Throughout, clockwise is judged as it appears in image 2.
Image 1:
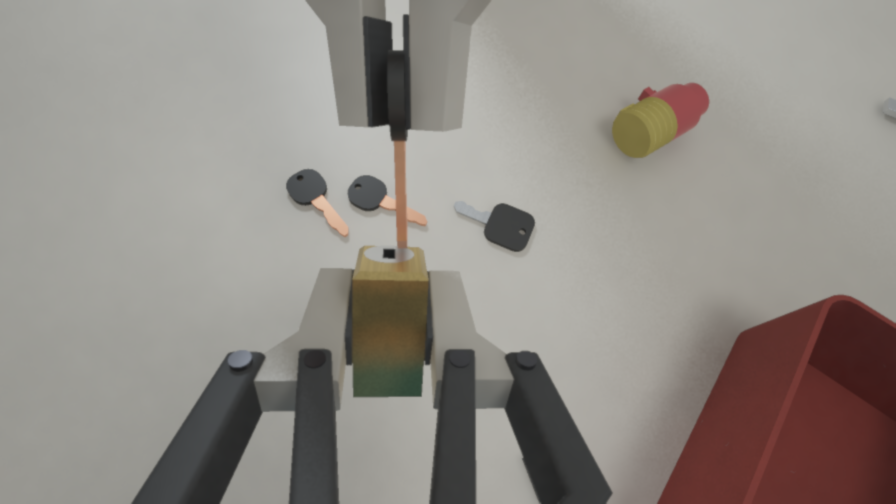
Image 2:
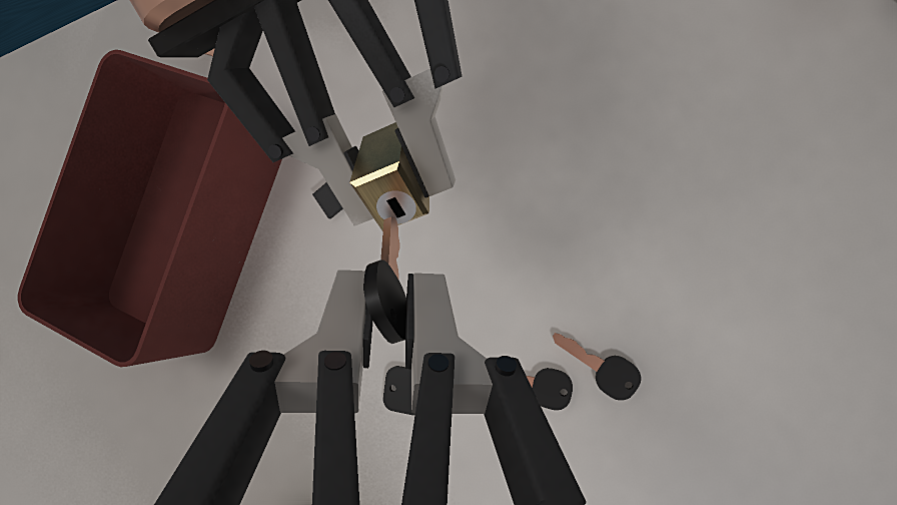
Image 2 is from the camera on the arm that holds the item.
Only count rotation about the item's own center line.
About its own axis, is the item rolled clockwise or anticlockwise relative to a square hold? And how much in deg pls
anticlockwise, 27°
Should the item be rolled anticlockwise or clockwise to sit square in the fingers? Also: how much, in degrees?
clockwise, 27°
